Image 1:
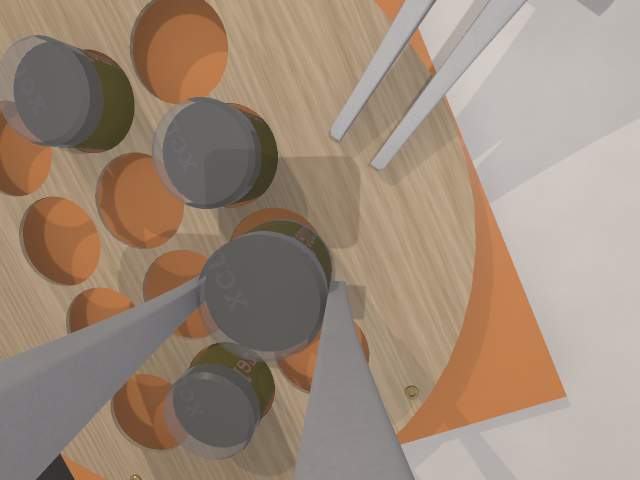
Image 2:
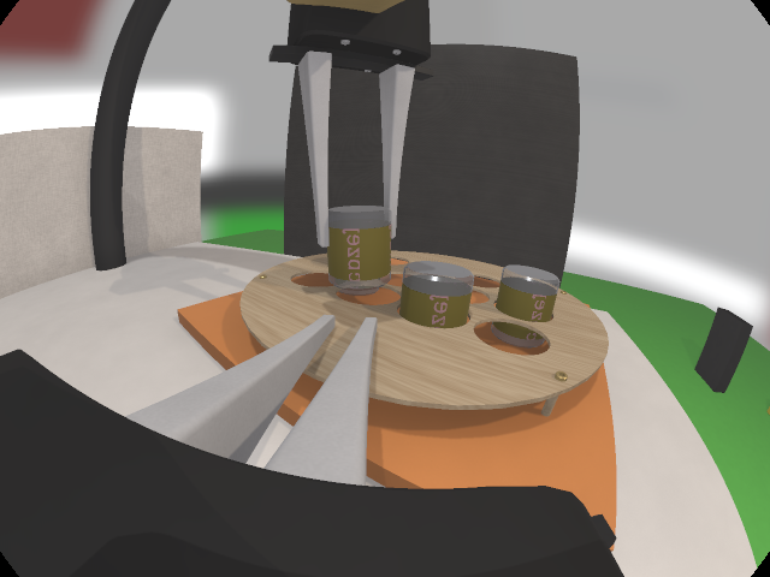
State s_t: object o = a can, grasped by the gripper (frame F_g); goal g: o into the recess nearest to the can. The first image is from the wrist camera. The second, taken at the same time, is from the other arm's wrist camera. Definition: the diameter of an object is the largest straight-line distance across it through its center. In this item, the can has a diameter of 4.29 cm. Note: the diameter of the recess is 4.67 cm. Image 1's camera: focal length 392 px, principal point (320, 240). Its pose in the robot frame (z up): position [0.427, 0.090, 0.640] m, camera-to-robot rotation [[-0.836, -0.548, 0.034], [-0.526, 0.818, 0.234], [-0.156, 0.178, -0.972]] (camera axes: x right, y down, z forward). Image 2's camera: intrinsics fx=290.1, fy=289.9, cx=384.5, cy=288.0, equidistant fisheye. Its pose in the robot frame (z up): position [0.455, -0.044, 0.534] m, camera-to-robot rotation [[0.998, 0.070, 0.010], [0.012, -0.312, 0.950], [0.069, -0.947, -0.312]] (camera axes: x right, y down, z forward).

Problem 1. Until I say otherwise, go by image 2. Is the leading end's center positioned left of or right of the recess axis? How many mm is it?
7 mm left
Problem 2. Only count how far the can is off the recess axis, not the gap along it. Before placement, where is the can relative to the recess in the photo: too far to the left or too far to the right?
It's too far to the left.
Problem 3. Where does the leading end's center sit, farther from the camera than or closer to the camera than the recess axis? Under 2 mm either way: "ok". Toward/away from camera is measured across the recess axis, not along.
ok
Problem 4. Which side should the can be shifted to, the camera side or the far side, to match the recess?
The far side, 1 mm.
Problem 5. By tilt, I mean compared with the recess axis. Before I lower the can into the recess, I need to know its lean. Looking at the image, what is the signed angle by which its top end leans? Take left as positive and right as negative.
4°
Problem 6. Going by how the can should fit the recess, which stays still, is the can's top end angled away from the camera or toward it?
The top end is angled 4 degrees toward the camera.
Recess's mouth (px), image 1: (275, 257)
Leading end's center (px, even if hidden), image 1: (284, 266)
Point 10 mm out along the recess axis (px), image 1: (269, 262)
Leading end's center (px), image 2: (359, 280)
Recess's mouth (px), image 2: (368, 292)
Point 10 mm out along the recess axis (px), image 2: (369, 279)
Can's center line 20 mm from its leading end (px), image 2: (359, 252)
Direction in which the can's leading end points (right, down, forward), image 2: [0.00, 0.93, 0.37]
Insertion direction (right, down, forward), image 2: [-0.07, 0.95, 0.31]
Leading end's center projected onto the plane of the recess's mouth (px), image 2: (359, 293)
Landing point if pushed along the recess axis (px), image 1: (289, 261)
